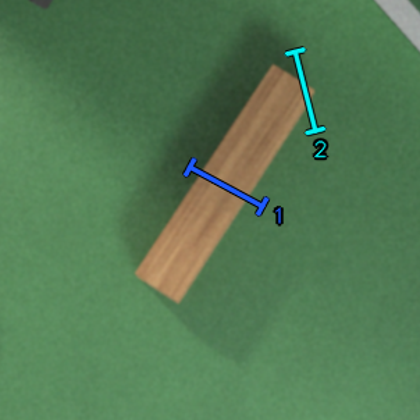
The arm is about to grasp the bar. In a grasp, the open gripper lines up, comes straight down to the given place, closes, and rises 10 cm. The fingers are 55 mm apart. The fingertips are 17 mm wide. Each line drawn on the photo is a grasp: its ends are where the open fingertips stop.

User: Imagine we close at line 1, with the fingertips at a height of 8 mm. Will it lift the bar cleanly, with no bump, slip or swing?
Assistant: Yes.
